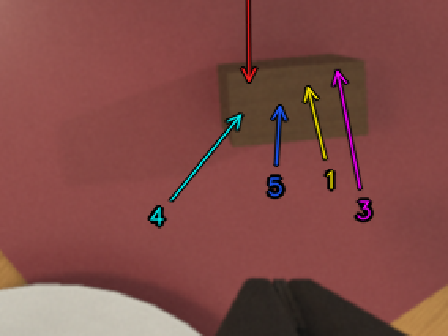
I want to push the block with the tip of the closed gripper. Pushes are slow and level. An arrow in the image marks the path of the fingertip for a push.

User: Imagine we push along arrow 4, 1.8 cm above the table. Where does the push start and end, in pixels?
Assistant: From (171, 200) to (240, 115)

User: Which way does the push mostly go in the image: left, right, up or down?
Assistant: up

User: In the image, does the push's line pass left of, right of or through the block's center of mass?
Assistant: Left of it

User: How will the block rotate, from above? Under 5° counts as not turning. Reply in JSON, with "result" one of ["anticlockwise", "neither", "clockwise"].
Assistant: {"result": "clockwise"}
